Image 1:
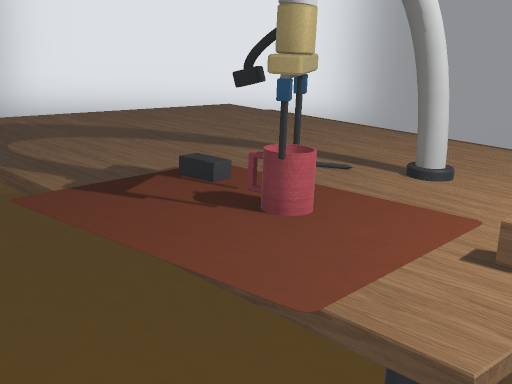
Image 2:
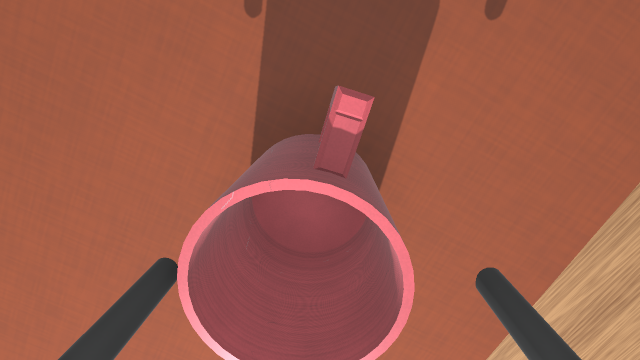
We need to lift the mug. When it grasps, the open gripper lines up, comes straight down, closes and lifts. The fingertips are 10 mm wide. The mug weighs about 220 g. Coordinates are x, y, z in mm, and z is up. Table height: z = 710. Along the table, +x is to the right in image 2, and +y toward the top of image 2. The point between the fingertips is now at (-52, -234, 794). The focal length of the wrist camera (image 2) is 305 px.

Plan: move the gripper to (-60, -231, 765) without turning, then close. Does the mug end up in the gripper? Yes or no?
Yes
